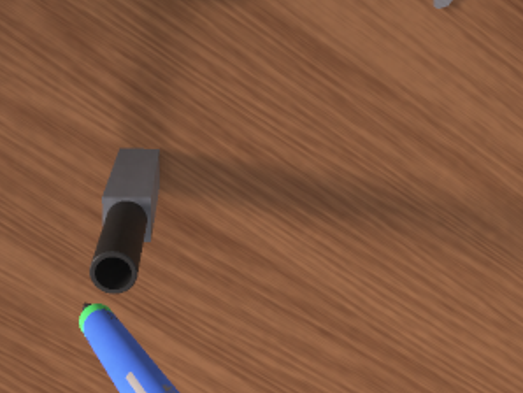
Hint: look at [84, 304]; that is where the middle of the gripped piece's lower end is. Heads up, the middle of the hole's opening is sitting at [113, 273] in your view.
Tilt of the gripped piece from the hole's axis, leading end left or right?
left
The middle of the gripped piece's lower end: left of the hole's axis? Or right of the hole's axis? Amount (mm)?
left, 5.6 mm
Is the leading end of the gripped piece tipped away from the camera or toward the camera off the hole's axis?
away
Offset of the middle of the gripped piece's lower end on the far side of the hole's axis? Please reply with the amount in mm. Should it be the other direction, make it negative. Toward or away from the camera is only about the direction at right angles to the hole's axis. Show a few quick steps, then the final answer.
Leading end at [84, 304], hole at [113, 273]
Gap along the axis ≈ 8.1 mm
Pushed straight in, it lands at [89, 289]
Its miss has a component of 21.9 px away from the camera
Scale that way ≈ 2.97 px/mm
Offset = 21.9 / 2.97 = 7.4 mm
=> 7.4
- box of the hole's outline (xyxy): [94, 257, 131, 289]
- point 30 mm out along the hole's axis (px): [98, 330]
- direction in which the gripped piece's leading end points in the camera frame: [-0.34, -0.07, 0.94]
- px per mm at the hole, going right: 3.4
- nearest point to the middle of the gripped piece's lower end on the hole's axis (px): [109, 287]
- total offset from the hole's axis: 9.3 mm
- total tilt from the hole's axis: 25°
